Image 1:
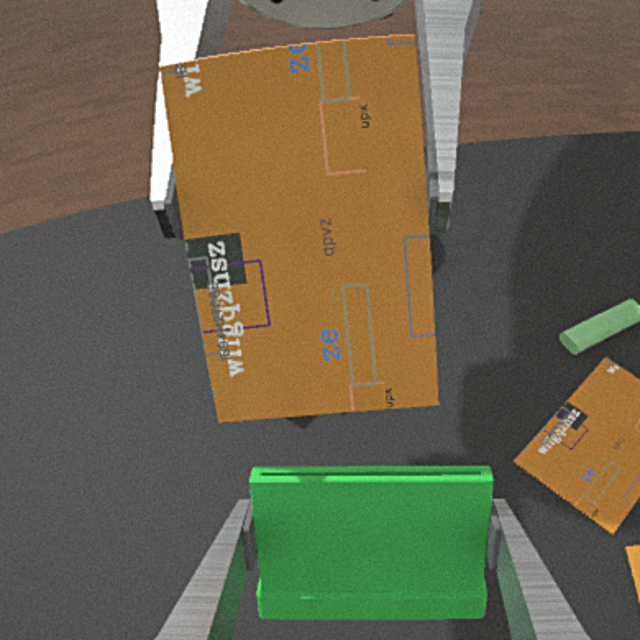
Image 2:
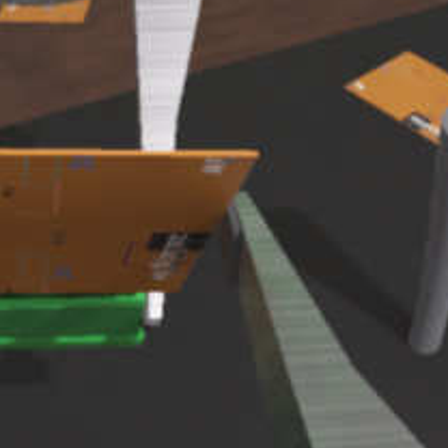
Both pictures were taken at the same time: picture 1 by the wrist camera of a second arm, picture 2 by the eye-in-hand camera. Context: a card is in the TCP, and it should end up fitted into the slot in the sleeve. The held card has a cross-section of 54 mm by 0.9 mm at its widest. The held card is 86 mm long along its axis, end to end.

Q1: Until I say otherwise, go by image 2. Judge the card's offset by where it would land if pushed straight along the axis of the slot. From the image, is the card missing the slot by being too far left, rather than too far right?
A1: No
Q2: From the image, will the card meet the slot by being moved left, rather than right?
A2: Yes
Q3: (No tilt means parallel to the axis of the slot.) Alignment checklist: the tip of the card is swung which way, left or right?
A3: left
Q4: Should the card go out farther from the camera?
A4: Yes
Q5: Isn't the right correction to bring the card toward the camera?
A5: No
